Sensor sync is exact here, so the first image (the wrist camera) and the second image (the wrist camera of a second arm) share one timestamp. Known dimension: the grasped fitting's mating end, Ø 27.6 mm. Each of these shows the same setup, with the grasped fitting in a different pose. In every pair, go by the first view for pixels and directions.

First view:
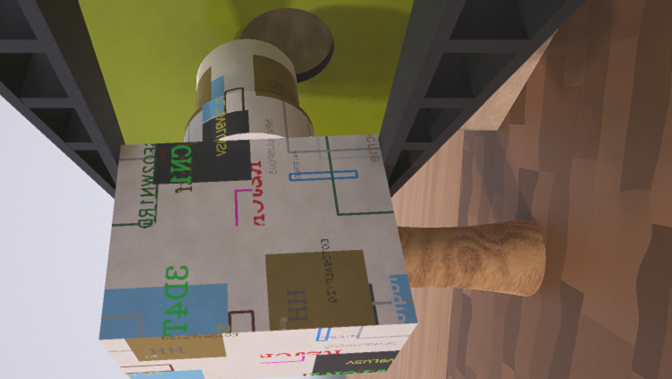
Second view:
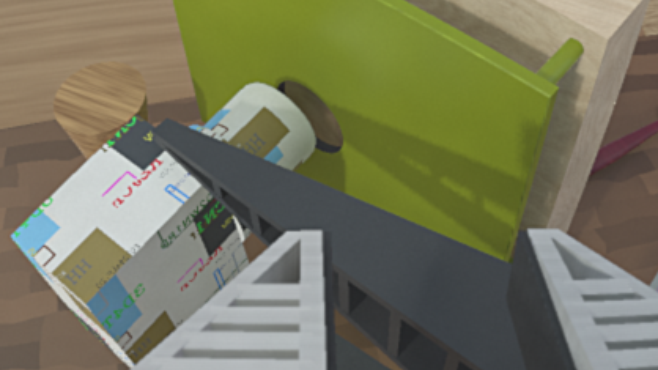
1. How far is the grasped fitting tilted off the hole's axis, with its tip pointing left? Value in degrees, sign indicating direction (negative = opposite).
3

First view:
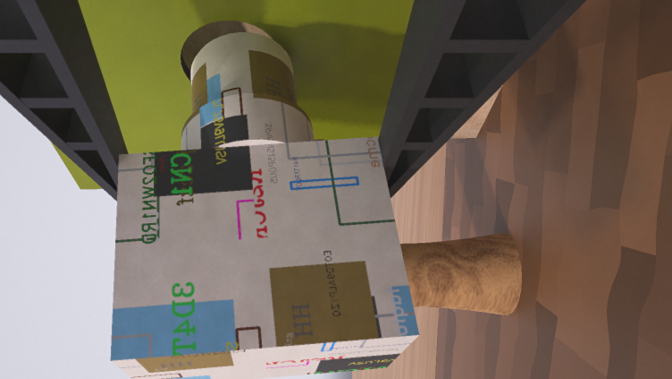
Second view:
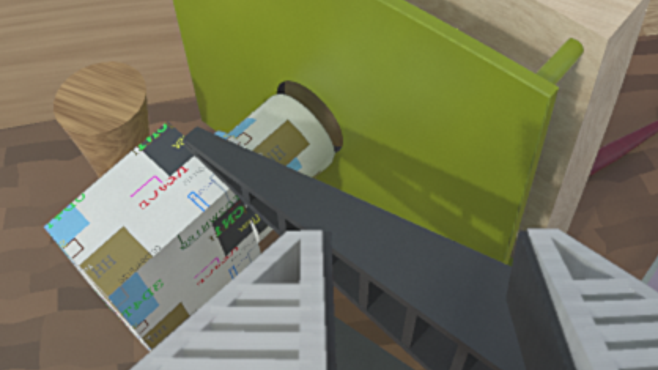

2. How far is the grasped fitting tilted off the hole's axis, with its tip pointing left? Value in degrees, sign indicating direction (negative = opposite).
5

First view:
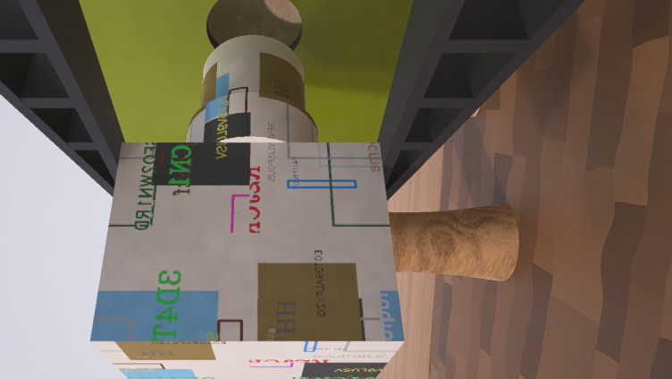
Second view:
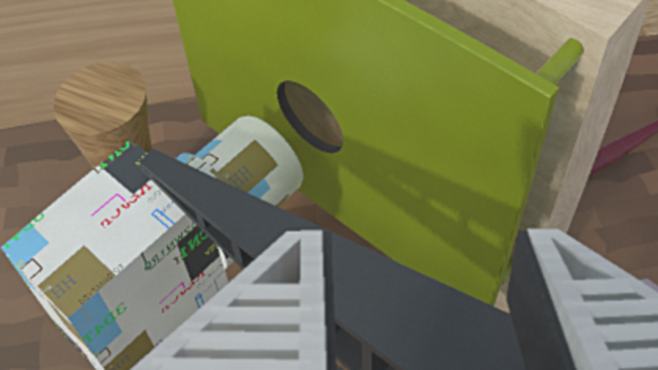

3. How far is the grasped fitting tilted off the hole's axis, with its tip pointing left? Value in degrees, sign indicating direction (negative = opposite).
0

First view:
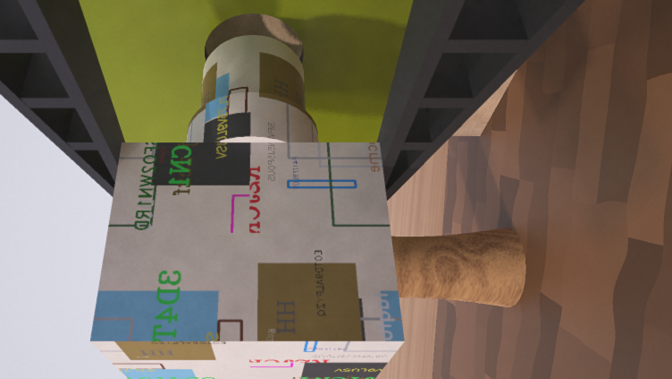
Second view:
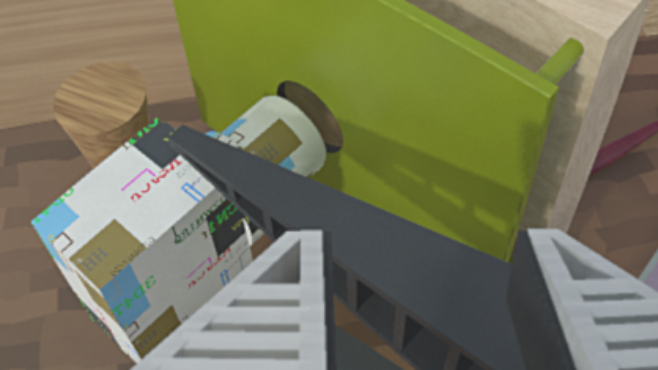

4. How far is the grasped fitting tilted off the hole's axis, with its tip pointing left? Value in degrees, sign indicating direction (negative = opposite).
0
